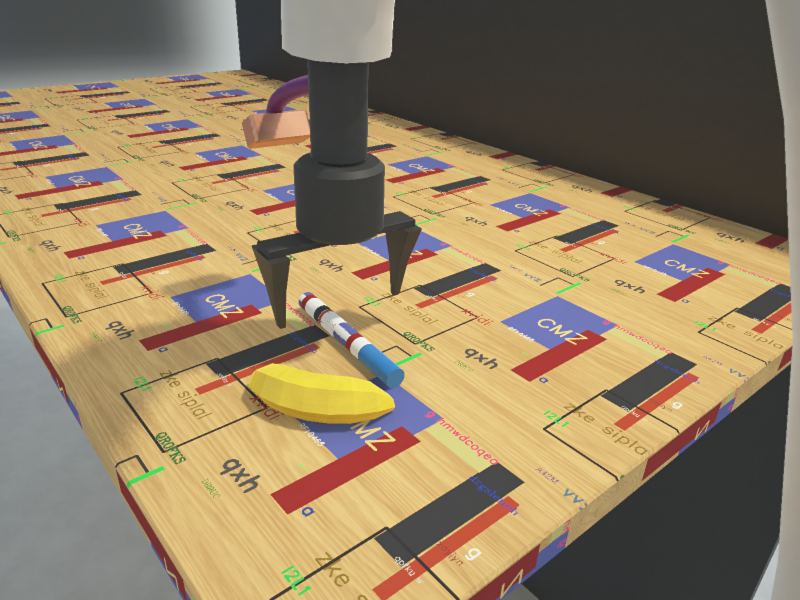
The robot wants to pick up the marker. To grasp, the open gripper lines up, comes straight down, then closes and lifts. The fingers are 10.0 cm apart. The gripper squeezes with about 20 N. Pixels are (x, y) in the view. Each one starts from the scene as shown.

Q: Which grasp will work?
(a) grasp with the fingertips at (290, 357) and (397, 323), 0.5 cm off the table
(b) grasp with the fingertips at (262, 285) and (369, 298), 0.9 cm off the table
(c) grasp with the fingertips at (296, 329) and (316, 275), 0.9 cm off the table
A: (a)

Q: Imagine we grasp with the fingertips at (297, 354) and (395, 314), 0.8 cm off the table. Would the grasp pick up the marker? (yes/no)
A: yes

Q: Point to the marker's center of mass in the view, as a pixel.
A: (347, 335)
